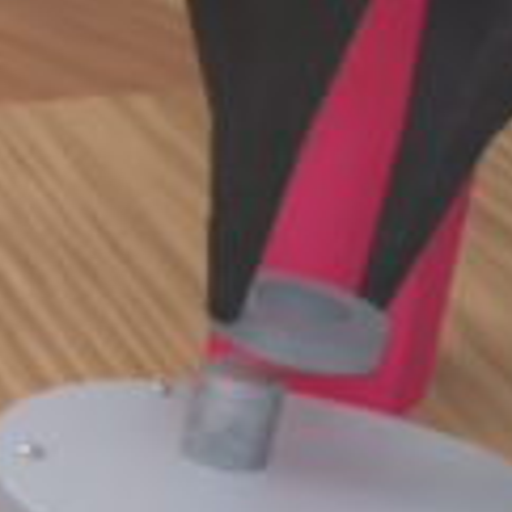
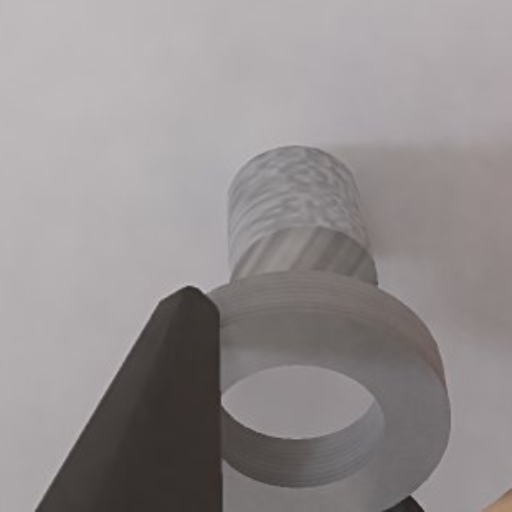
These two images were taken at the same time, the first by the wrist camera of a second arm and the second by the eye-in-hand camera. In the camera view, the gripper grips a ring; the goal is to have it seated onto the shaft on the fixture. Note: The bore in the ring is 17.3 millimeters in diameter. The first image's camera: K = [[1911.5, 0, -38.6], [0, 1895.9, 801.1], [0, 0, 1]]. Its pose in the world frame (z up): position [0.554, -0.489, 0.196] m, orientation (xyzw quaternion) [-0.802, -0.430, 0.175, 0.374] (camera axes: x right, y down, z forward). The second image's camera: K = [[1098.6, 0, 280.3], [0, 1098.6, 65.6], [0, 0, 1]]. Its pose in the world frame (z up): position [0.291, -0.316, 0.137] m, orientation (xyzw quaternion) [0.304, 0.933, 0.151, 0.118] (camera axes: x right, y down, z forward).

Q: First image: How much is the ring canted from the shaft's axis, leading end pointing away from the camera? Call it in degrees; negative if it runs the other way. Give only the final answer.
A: 3

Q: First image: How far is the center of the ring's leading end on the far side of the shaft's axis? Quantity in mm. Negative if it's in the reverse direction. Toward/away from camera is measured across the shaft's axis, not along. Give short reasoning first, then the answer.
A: The first image: leading end at (291, 338), shaft at (243, 369)
The second image: leading end at (296, 381), shaft at (303, 287)
Let g be the gap along the axis, d the offset away from the first image's camera, and s the offset to the right in the first image
s ≈ 6.7 mm
In the first image it looks 6.8 mm out along the axis: 0.96 g + 0.28 d = 6.8
In the second image it looks -2.0 mm across the axis (right is positive): 0.96 d - 0.28 s = -2.0
Solving: g = 7.1 mm, d = -0.1 mm
=> -0.1

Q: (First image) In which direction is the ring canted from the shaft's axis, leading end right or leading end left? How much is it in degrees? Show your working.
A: Leading end at (291, 338)
10 mm back along its center line: (308, 282)
If it were straight, that would be at (305, 280)
The difference has a component of 3.8 px right
At about 5.95 px/mm, that's 3.8 / 5.95 = 0.6 mm
Its rear end leans asin(0.6 / 10) = 3° that way, so its leading end points left
=> 3 degrees left

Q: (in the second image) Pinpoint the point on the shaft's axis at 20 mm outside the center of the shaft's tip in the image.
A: (321, 425)

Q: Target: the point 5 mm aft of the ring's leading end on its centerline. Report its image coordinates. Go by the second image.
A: (297, 418)

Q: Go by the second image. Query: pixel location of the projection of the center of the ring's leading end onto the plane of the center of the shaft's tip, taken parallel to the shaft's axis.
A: (291, 335)

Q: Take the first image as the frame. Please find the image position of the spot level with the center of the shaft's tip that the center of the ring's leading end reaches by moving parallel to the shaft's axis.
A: (281, 377)

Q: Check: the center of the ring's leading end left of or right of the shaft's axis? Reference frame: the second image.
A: Left

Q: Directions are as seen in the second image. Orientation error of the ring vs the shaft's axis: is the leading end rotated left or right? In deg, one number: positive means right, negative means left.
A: 4

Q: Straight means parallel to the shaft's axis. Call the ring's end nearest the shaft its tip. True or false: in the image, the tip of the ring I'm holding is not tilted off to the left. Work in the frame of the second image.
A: True
